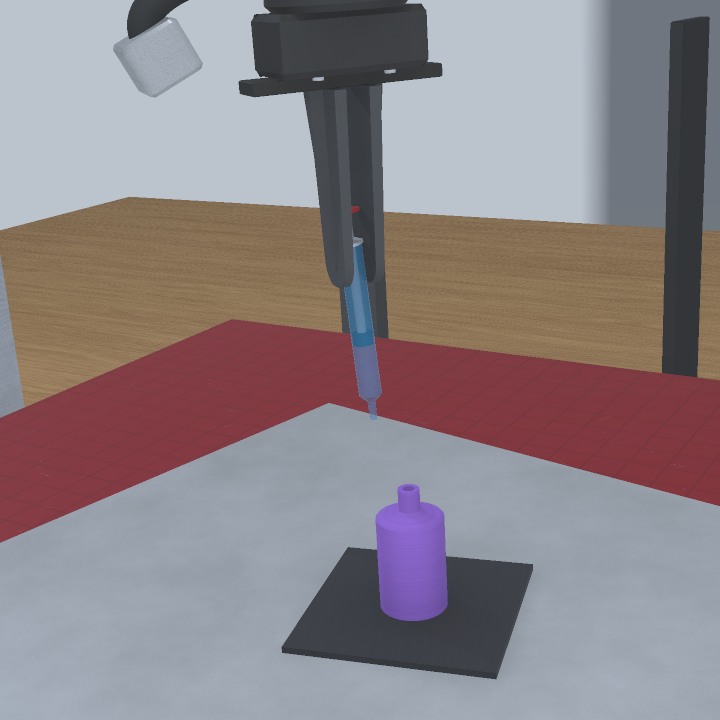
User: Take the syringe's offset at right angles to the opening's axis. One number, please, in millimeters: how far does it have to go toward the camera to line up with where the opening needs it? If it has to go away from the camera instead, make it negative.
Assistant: +24.1 mm
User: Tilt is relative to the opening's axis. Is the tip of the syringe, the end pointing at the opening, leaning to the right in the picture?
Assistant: Yes
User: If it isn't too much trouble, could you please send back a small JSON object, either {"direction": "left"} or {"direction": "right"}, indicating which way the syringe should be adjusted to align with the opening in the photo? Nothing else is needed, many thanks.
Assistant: {"direction": "right"}
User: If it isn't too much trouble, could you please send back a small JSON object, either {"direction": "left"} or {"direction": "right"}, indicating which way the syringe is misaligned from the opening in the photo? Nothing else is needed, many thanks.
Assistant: {"direction": "left"}
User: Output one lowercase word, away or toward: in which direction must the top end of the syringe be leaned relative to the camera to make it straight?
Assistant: toward
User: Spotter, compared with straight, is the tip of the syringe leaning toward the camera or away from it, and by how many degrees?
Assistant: Toward the camera, 3°
